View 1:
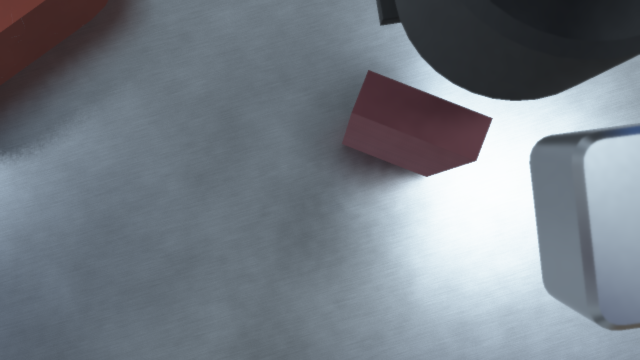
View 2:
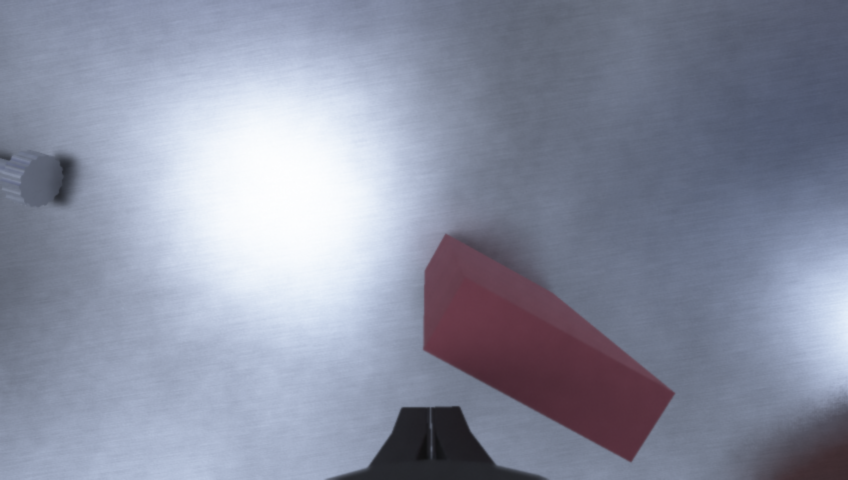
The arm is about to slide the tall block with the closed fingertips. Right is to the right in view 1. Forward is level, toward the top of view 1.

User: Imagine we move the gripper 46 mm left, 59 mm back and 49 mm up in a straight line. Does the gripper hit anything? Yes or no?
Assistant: Yes
